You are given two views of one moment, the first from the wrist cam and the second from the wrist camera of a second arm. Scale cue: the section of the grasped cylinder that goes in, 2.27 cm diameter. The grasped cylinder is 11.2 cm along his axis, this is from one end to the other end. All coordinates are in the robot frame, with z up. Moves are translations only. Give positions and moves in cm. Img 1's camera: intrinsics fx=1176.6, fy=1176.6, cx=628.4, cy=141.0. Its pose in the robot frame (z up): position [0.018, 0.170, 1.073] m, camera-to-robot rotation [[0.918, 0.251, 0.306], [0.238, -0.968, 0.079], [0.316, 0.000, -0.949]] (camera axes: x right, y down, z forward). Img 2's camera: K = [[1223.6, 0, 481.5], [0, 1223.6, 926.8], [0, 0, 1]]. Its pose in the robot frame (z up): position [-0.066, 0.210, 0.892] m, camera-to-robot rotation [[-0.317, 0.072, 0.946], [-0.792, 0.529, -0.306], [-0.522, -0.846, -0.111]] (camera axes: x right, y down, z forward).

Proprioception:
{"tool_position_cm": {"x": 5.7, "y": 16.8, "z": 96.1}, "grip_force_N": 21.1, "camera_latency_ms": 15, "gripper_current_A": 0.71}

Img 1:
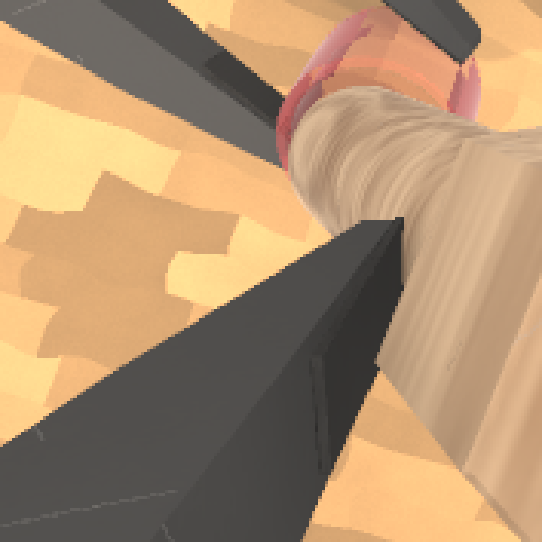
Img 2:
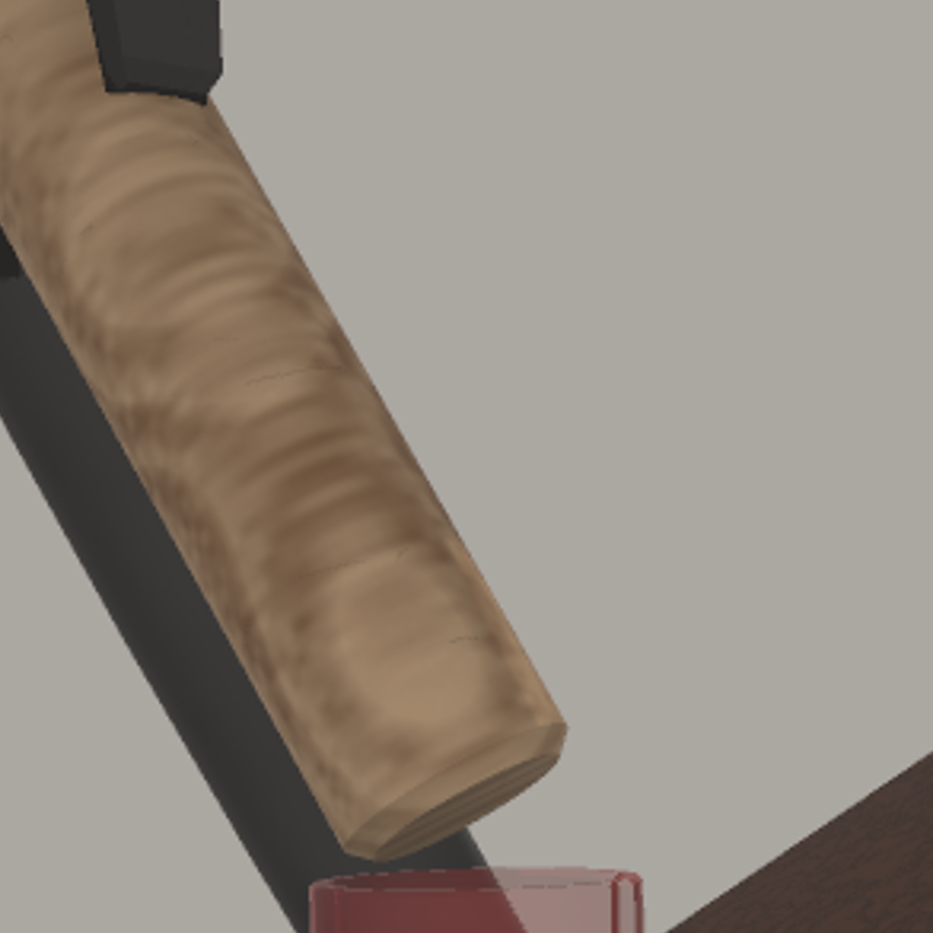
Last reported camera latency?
15 ms

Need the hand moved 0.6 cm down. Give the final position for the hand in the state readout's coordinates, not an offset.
{"x": 5.7, "y": 16.8, "z": 95.5}
